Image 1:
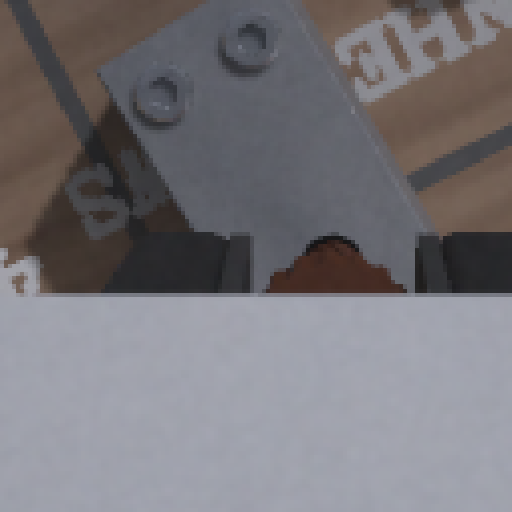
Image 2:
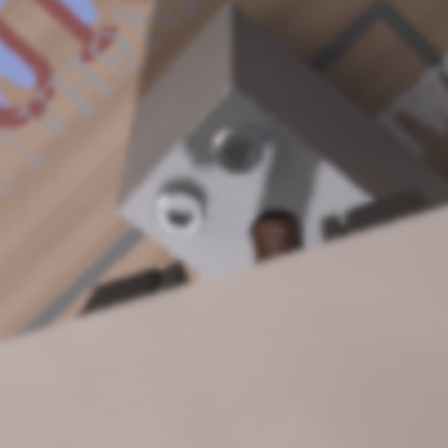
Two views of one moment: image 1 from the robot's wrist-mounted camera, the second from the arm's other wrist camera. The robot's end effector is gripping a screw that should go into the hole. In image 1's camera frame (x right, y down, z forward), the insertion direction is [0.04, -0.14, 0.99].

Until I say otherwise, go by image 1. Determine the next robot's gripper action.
It's lined up and straight, so guide it straight in.
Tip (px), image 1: [332, 269]
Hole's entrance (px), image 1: [332, 265]
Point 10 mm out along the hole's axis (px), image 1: [332, 288]
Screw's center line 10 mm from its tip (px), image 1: [332, 292]
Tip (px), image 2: [277, 240]
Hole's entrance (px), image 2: [276, 233]
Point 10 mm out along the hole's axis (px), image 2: [280, 274]
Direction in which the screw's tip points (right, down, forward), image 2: [0.00, -0.41, 0.91]
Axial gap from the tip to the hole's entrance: 1.8 mm
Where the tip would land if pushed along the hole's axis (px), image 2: [276, 233]
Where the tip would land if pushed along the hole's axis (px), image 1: [332, 266]
